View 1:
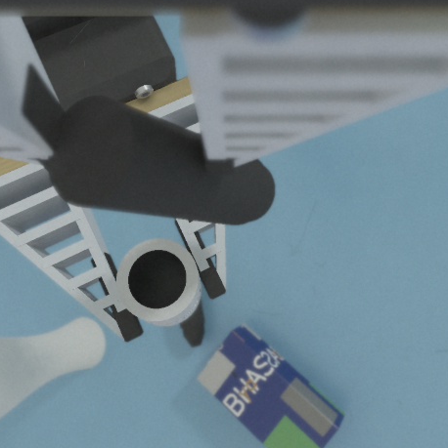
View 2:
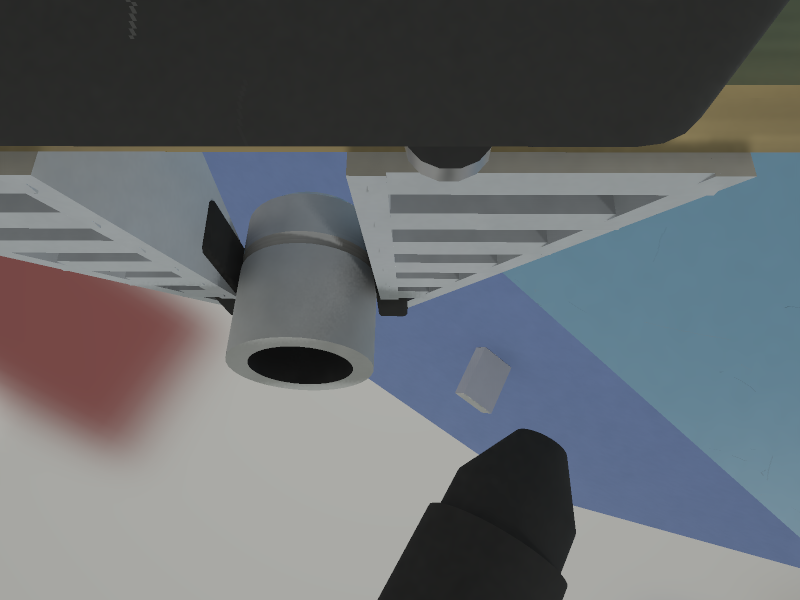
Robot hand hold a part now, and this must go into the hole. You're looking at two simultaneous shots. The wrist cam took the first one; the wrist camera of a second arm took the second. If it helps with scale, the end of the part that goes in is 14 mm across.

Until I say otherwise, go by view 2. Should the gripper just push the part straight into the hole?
Not yet. Tilt the part's tail end 30 degrees to the right and 5 degrees further from the camera, pivoting on its leading end. Shift the part 3.0 cm to the left and 0.5 cm further from the camera. Then slide it straight in.
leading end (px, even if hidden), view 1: (260, 194)
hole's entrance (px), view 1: (157, 278)
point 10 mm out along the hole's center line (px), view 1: (152, 272)
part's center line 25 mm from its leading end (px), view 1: (207, 180)
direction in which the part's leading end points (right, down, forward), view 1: [0.48, 0.16, 0.86]
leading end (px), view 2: (540, 445)
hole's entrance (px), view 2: (300, 366)
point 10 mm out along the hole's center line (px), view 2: (293, 439)
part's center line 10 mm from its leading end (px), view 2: (504, 522)
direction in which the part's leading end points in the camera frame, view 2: [0.51, -0.72, 0.47]
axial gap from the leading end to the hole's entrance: 1.2 cm
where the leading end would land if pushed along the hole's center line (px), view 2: (530, 354)
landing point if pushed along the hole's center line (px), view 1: (257, 207)
